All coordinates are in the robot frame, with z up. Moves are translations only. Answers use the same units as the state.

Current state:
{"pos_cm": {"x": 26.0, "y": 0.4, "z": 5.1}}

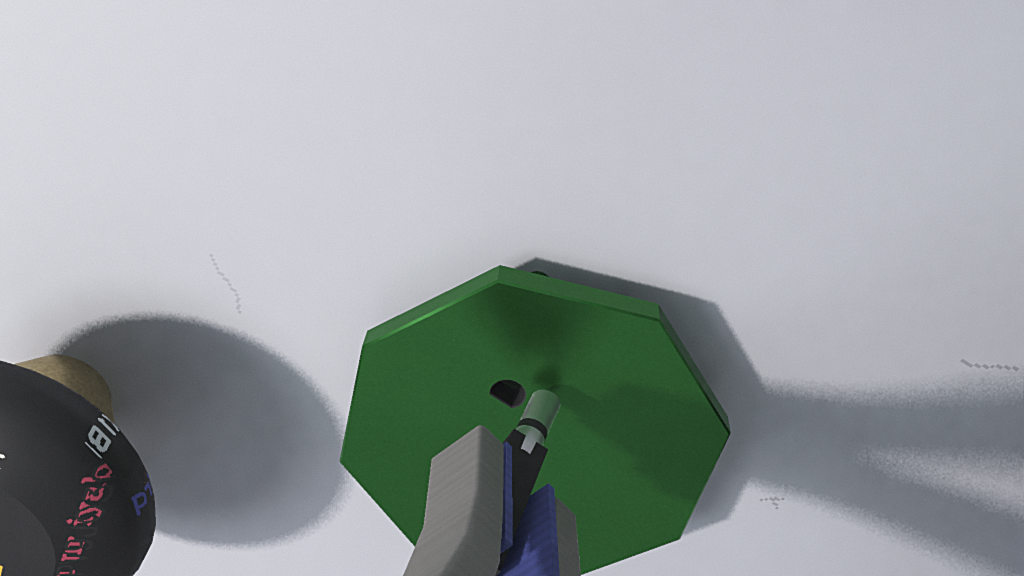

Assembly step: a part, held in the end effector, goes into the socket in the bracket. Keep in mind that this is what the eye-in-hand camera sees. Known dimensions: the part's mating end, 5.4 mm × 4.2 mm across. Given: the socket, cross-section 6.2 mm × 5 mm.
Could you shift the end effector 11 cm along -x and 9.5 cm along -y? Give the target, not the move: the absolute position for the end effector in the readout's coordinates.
{"x": 15.0, "y": -9.1, "z": 5.1}
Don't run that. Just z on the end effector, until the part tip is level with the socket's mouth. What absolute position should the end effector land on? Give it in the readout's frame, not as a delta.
{"x": 26.0, "y": 0.4, "z": 4.8}
